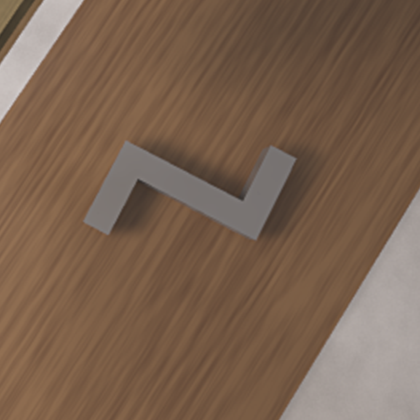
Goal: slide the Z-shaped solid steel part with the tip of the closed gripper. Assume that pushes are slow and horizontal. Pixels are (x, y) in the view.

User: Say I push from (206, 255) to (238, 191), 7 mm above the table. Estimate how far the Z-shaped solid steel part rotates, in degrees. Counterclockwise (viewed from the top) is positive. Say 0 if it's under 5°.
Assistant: 28
